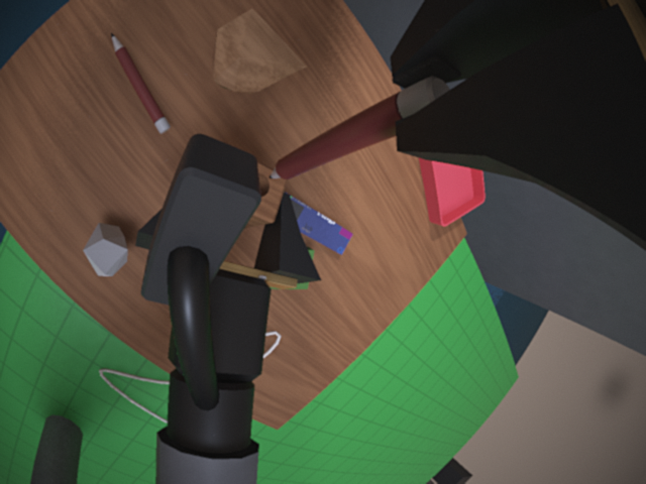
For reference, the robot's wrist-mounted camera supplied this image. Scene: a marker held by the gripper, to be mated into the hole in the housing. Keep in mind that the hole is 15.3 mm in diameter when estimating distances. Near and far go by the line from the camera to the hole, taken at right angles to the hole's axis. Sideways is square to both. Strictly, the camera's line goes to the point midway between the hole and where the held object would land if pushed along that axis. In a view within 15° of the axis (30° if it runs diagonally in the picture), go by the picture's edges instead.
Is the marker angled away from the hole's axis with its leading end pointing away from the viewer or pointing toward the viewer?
Away
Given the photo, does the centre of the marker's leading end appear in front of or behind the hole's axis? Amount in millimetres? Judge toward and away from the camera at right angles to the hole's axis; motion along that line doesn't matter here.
Behind, 4.6 mm
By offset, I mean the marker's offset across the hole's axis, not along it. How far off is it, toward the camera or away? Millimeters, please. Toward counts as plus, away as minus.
-4.6 mm
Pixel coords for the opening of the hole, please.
(258, 185)
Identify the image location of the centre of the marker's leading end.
(269, 177)
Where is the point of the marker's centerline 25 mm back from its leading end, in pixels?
(286, 168)
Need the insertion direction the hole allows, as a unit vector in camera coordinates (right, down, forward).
[-0.58, 0.03, 0.81]
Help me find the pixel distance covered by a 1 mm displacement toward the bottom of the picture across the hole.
1.6
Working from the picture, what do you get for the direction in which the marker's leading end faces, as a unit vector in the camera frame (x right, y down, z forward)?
[-0.51, -0.01, 0.86]
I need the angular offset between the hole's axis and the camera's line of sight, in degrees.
26°
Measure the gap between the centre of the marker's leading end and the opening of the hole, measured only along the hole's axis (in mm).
8.9 mm
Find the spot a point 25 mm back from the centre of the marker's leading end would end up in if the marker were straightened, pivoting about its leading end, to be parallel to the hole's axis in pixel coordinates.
(290, 166)
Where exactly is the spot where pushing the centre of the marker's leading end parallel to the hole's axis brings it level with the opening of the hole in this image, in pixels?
(263, 180)
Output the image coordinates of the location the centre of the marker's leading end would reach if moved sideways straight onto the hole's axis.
(264, 181)
